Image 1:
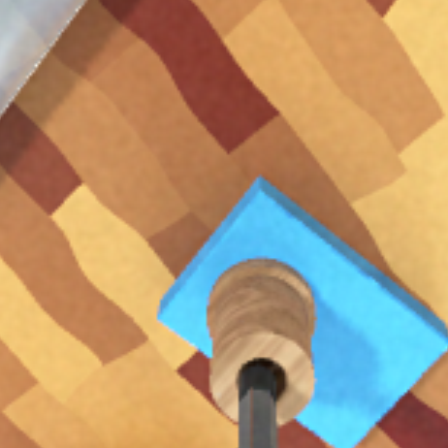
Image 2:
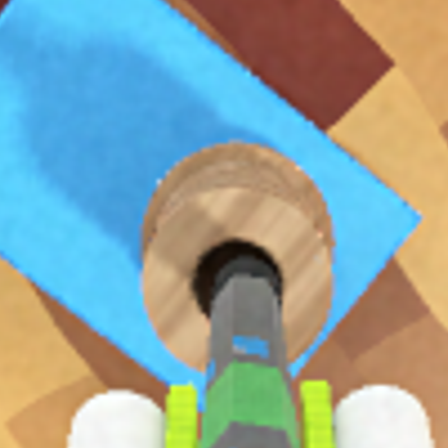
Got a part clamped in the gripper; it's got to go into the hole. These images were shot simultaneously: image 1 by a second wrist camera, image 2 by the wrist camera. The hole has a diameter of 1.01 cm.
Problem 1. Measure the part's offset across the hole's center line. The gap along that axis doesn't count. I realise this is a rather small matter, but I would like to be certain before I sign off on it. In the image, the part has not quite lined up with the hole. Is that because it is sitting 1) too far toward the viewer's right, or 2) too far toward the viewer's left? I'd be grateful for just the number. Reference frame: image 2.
1
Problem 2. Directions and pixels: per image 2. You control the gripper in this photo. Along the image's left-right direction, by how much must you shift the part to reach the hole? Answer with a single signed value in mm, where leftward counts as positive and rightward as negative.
+1 mm
